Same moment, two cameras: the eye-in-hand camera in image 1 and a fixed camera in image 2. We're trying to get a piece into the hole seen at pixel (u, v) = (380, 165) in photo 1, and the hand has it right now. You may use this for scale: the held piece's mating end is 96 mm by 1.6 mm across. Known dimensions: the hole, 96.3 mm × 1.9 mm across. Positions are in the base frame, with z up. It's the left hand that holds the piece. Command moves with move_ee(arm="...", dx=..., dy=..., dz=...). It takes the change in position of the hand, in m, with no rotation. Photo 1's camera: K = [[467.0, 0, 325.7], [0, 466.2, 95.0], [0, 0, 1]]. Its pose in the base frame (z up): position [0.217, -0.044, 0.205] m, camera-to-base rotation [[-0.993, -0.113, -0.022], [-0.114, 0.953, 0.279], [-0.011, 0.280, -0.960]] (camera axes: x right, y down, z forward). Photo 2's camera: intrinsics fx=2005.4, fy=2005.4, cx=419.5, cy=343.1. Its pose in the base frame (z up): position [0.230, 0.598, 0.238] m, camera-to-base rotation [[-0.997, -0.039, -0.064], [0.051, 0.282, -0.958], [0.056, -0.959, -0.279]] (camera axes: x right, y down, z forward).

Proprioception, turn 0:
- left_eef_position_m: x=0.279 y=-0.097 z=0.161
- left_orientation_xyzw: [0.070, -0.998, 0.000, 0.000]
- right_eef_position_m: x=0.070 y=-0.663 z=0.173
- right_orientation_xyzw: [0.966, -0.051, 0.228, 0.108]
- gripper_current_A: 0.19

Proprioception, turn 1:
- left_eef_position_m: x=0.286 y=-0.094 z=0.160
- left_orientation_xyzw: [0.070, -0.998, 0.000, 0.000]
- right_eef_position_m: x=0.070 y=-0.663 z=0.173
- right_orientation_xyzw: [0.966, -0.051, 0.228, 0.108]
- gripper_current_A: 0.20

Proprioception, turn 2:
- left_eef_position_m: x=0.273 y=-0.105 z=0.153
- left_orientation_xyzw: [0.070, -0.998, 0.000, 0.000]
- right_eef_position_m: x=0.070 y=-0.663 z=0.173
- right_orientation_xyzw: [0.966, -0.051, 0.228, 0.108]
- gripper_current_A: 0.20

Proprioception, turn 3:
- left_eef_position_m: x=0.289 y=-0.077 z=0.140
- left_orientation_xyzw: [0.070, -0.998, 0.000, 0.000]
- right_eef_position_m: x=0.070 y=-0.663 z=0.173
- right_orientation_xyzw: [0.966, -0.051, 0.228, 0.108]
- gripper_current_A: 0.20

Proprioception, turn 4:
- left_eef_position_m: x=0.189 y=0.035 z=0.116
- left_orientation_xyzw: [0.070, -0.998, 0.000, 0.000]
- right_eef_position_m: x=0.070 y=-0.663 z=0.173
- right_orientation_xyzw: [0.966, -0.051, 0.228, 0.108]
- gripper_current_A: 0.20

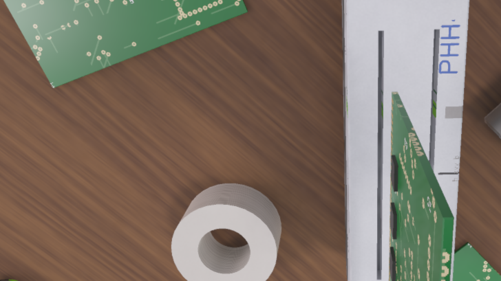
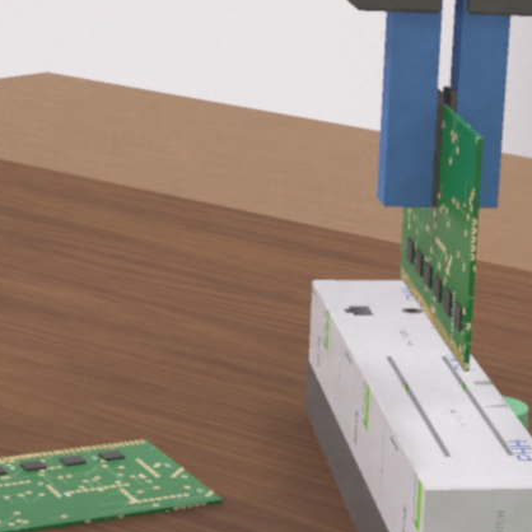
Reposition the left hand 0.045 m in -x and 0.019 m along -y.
move_ee(arm="left", dx=-0.045, dy=-0.019, dz=0.000)
